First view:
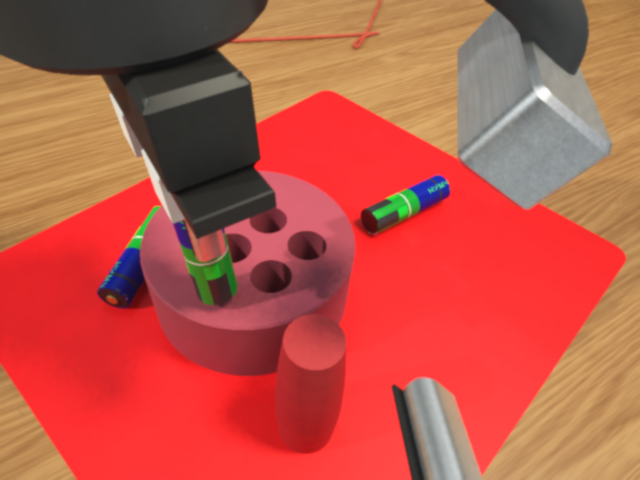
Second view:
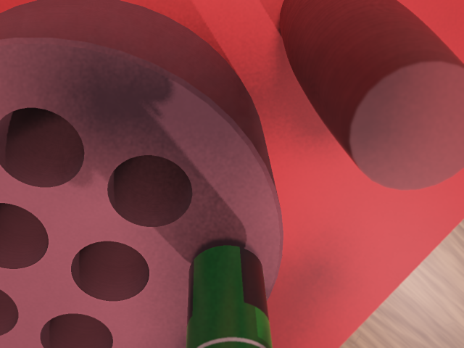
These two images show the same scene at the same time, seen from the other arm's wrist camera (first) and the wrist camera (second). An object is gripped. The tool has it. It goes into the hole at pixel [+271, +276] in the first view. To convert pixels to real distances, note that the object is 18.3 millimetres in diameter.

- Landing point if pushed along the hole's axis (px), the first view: x=218, y=296
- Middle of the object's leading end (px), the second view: x=226, y=271
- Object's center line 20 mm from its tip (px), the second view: x=228, y=338
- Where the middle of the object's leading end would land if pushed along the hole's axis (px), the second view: x=225, y=256
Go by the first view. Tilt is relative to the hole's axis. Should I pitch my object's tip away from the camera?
Yes.
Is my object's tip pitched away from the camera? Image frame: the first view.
No.
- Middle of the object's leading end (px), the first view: x=217, y=288
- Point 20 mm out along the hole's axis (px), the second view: x=141, y=243
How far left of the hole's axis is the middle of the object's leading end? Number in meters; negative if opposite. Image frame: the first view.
0.0250
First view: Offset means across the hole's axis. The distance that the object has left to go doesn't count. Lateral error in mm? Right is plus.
-25.0 mm
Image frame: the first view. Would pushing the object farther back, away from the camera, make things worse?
No
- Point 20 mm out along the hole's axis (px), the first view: x=270, y=248
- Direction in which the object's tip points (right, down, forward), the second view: [-0.05, -0.57, 0.82]
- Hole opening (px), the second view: x=150, y=192
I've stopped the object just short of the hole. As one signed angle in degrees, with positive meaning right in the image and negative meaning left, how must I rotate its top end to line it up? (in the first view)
4.7°
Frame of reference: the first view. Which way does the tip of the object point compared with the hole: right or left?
Right
